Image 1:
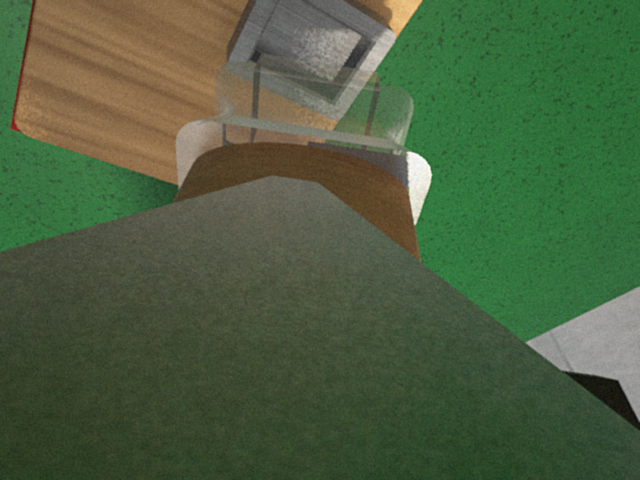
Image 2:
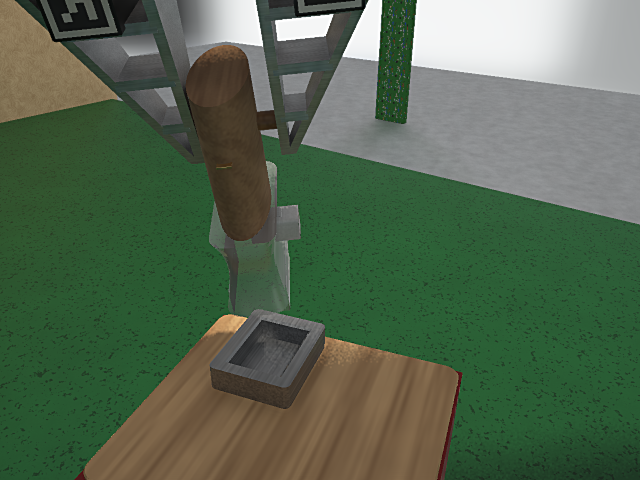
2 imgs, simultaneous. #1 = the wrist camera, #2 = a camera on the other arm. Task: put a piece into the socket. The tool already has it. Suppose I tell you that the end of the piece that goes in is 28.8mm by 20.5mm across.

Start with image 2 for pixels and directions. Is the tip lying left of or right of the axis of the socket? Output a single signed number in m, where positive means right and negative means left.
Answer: -0.0016

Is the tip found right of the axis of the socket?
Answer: no

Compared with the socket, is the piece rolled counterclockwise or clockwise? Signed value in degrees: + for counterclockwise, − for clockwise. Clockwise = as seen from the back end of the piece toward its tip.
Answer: 23

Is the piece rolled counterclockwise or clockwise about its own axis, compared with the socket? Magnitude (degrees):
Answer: counterclockwise, 23°

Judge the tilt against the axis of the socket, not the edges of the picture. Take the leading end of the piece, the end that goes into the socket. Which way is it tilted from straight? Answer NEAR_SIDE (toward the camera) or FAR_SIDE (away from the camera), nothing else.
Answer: FAR_SIDE

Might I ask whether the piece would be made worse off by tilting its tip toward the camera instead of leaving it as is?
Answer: No

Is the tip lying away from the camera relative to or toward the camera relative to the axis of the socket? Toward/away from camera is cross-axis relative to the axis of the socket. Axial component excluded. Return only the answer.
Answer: toward

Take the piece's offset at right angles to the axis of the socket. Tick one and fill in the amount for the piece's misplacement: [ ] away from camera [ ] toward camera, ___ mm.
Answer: Toward camera, 3.6 mm

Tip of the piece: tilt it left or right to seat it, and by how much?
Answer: Left by 7°

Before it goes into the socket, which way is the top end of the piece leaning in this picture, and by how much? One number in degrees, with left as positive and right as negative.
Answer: 7°
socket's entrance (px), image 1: [311, 52]
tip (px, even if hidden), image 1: [314, 100]
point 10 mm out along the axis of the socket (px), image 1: [316, 67]
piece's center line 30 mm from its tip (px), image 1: [306, 157]
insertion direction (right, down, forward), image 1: [-0.15, -0.73, 0.67]
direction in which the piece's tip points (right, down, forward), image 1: [0.05, -0.63, 0.77]
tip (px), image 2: [263, 286]
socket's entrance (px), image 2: [270, 344]
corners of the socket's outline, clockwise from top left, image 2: [261, 318], [309, 329], [279, 374], [227, 360]
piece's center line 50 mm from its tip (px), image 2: [240, 179]
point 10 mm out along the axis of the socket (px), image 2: [269, 325]
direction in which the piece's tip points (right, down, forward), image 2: [0.08, 0.76, 0.65]
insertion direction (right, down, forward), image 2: [-0.01, 0.89, 0.47]
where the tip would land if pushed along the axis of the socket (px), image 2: [266, 350]
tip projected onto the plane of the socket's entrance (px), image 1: [300, 47]
